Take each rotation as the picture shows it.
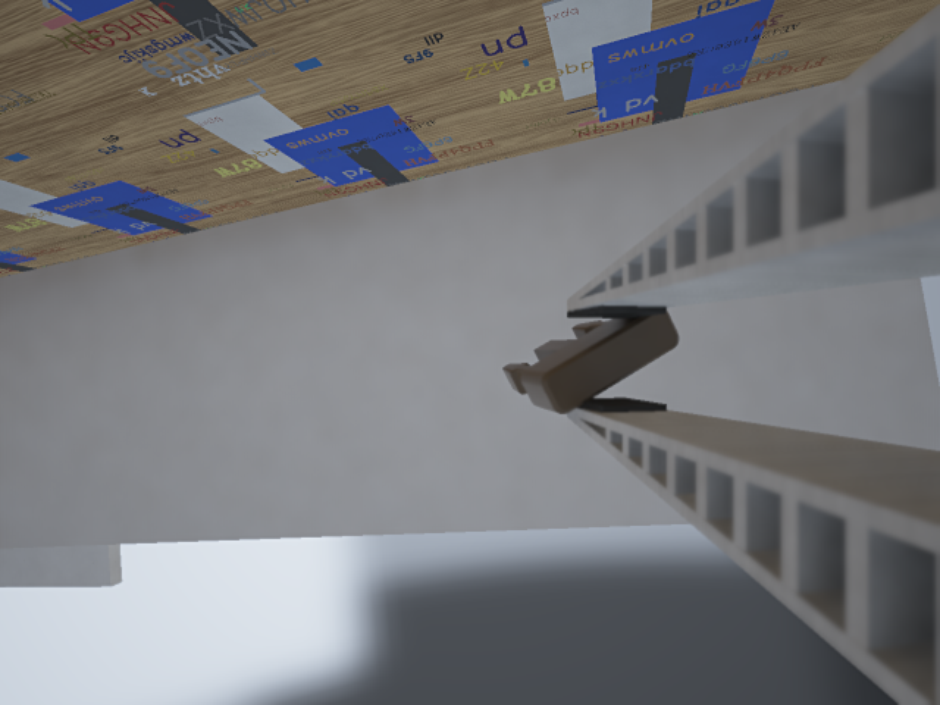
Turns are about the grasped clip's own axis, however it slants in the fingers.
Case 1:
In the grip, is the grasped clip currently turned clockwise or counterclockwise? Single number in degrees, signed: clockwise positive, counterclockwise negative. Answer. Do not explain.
-28.7
